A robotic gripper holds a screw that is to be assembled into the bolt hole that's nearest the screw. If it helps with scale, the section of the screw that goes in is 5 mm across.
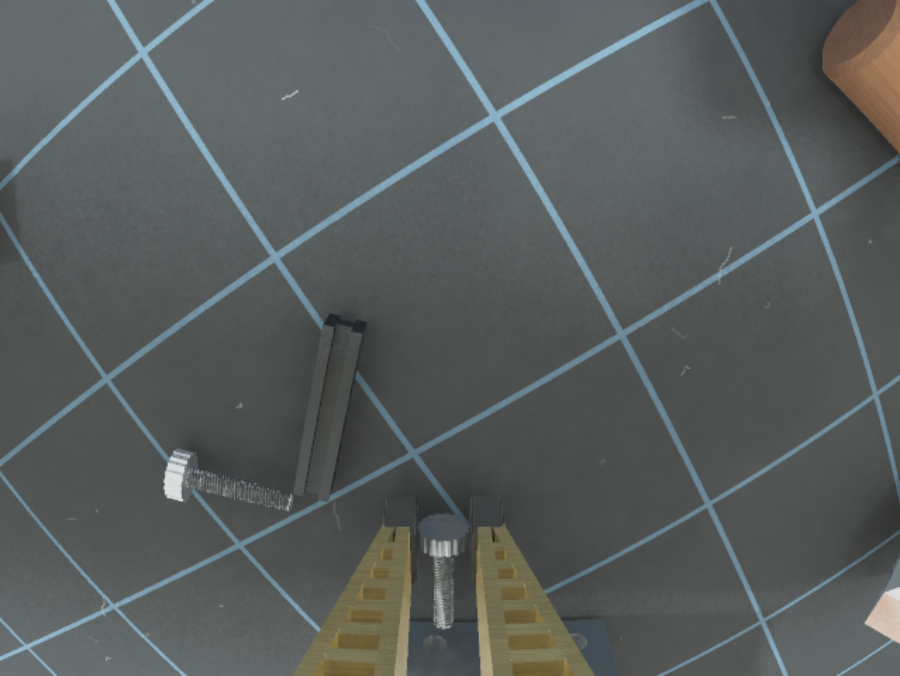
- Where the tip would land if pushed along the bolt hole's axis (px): x=442, y=642
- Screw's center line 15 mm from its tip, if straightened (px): x=444, y=577
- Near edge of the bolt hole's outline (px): x=434, y=652
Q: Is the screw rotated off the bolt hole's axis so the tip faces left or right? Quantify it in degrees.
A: 1° right
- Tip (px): x=443, y=622
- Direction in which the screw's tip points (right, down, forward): [0.00, 0.97, 0.25]
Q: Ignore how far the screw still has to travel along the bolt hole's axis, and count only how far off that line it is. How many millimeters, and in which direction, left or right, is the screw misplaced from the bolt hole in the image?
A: 2.1 mm, right
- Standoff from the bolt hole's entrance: 7.0 mm
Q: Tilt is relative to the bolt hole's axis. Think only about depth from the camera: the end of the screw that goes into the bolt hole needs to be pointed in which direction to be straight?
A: Away from the camera
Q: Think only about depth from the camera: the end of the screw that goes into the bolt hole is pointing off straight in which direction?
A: Toward the camera
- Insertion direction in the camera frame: [-0.02, 0.96, 0.29]
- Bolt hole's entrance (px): x=434, y=643
